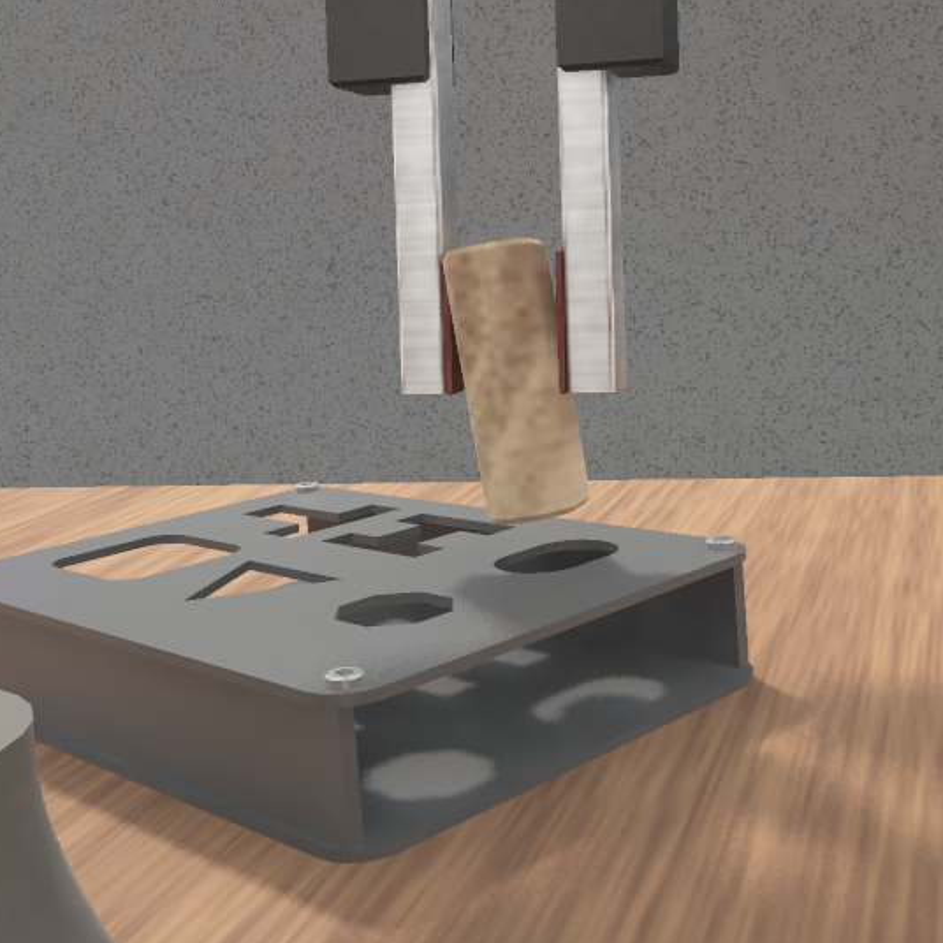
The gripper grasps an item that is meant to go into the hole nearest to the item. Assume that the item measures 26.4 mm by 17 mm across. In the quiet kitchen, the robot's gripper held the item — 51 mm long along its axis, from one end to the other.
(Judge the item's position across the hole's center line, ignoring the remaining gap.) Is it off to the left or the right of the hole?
left

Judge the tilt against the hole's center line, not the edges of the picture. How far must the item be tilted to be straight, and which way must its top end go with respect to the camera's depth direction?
6 degrees, top end toward the camera

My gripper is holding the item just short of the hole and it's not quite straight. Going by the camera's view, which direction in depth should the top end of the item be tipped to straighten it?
Toward the camera

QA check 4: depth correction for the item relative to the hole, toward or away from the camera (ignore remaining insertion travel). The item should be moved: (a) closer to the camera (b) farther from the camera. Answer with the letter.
b

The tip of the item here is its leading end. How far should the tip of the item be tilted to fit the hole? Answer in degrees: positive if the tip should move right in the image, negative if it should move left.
-6°
